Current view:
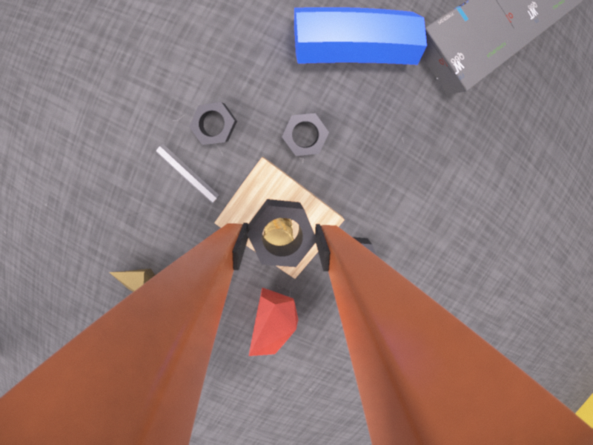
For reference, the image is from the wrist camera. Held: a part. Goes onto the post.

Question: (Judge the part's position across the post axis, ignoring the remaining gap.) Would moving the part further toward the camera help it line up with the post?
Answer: No
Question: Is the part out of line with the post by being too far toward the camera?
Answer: Yes
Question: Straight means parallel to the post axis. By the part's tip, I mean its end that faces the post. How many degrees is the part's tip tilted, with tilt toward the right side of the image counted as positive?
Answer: -5°
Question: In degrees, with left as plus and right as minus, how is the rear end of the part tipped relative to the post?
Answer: -5°
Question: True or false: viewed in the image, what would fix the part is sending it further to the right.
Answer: False
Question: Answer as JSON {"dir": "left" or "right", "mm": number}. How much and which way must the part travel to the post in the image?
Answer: {"dir": "left", "mm": 0.8}
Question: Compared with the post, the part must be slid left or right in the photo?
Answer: Left
